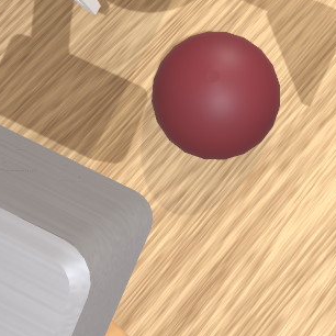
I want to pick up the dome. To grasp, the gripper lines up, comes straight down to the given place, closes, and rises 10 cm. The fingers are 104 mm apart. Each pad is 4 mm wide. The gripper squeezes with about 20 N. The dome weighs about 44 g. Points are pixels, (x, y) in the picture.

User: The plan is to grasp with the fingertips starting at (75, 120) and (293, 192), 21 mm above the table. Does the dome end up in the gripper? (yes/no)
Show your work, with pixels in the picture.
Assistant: Way in: clear.
Between the pads: nothing. They close 8 mm to the side of it.
Answer: no
